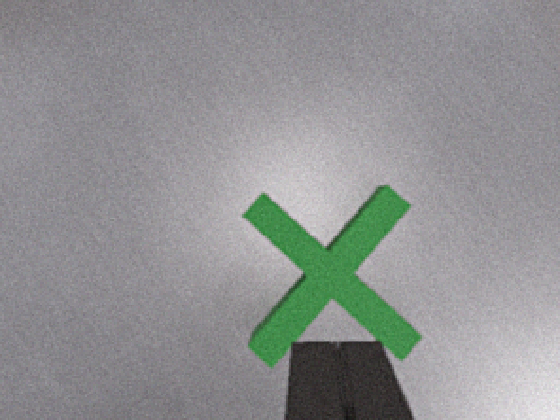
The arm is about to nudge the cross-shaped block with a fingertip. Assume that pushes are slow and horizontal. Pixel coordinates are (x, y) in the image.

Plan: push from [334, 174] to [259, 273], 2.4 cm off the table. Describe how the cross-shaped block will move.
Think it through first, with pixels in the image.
In the image, it goes mostly down.
The center of mass is at [328, 271].
The push's line passes left of the center of mass.
Pushing down, left of the center of mass, turns it counterclockwise.
Answer: It slides, and turns counterclockwise by about 40° (seen from above).
